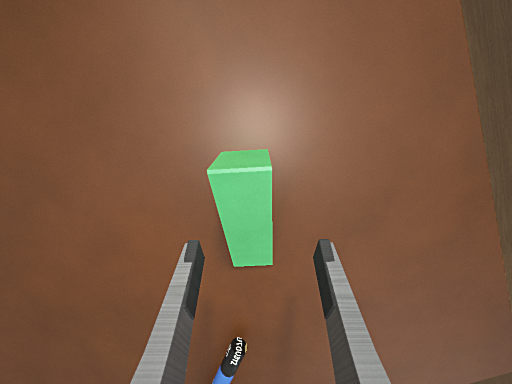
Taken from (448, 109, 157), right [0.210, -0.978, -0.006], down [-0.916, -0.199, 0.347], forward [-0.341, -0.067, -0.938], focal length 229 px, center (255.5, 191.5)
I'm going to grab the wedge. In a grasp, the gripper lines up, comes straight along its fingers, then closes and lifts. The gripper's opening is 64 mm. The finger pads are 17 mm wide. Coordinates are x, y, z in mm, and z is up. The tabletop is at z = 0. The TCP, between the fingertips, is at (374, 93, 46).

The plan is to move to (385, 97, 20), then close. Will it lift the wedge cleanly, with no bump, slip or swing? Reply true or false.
true

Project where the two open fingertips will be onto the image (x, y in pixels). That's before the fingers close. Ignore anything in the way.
(206, 211) and (303, 210)

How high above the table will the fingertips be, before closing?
20 mm
